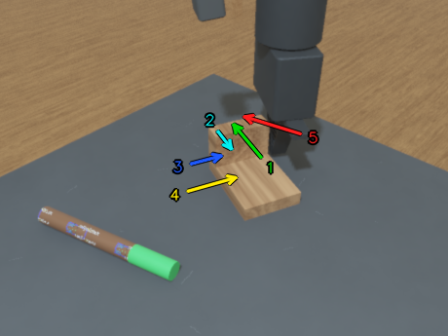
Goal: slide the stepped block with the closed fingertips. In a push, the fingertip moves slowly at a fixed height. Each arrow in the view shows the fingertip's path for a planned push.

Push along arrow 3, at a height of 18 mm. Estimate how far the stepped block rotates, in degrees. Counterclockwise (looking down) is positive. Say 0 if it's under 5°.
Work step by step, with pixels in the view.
The push goes from (191, 163) to (220, 155).
In the view, it goes mostly right.
The center of mass is at (247, 165).
The push's line passes above the center of mass.
Pushing right, above the center of mass, turns it clockwise.
Answer: -17
